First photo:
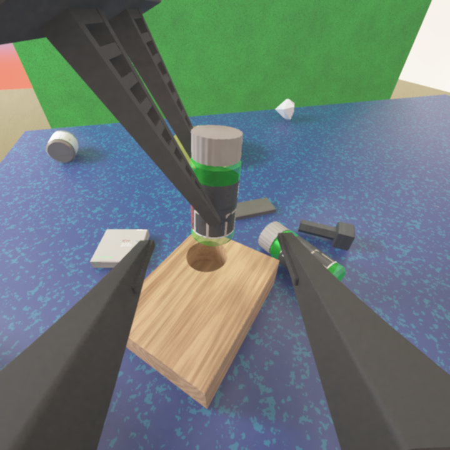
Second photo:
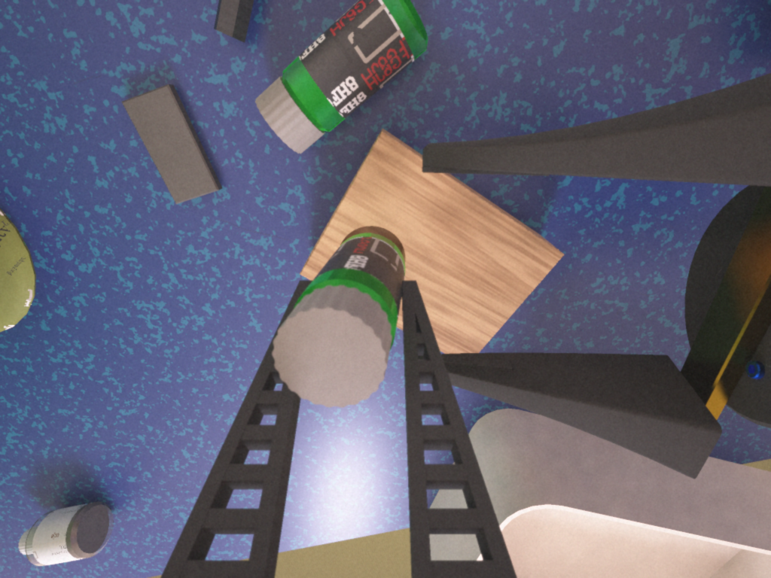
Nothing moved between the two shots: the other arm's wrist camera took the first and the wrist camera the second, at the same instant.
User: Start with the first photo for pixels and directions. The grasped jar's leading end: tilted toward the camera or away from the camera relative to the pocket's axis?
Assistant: Toward

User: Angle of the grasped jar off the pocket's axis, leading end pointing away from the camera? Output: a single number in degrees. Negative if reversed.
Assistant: -6

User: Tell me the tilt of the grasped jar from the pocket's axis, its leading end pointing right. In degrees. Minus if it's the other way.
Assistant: -3

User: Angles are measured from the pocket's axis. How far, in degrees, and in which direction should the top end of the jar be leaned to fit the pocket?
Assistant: 3° to the left

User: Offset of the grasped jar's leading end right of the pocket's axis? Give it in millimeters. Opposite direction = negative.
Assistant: 4.0
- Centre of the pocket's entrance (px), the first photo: (207, 255)
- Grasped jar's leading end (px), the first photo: (212, 234)
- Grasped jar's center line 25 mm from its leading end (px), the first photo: (214, 198)
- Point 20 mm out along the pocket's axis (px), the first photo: (205, 233)
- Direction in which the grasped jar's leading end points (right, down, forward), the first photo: [-0.06, 0.81, 0.58]
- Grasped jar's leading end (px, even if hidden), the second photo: (369, 266)
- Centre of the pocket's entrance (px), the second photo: (371, 258)
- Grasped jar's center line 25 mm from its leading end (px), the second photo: (357, 294)
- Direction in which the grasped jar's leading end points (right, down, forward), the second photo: [0.10, -0.37, 0.92]
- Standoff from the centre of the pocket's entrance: 18.8 mm
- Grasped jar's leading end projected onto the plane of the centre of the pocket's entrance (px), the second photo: (371, 249)
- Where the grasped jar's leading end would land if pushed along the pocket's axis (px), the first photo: (213, 255)
